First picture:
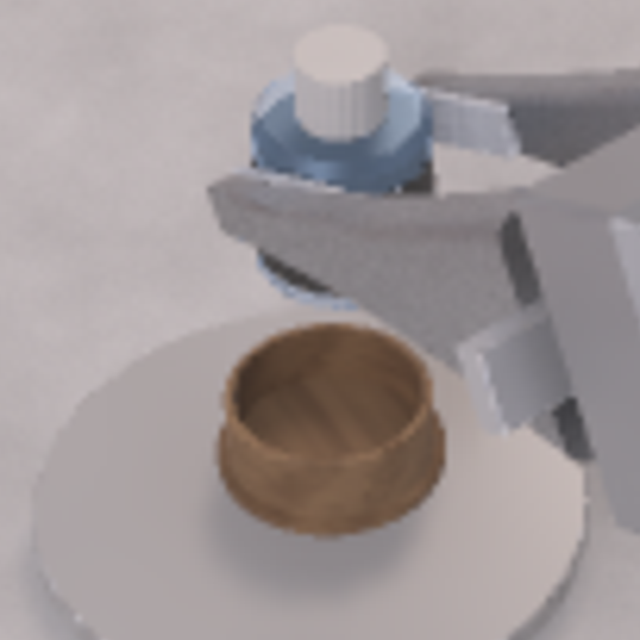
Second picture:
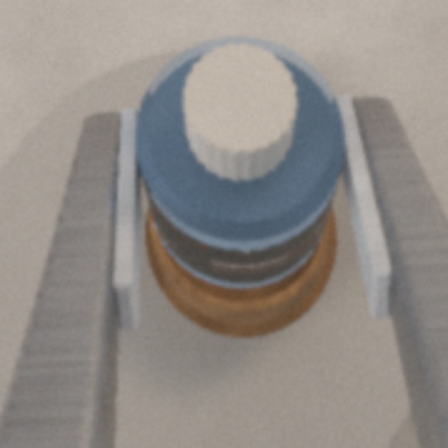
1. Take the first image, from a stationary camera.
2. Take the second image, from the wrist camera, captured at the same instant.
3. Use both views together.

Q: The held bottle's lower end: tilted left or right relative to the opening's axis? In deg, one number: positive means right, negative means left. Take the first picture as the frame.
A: -1.0
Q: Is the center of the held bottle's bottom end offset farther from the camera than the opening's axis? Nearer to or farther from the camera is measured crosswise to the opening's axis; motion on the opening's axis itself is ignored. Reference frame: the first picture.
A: no
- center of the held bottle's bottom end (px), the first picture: (345, 257)
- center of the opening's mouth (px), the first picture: (328, 392)
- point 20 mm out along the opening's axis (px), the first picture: (323, 310)
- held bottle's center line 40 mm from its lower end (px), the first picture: (340, 75)
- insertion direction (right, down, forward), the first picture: [0.05, 0.70, 0.71]
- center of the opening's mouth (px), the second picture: (239, 212)
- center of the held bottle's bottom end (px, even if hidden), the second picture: (238, 195)
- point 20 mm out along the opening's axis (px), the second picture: (238, 181)
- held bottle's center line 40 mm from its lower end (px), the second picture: (239, 108)
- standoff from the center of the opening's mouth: 38.3 mm
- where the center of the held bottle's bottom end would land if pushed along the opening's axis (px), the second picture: (240, 253)
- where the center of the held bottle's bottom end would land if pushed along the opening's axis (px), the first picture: (353, 417)
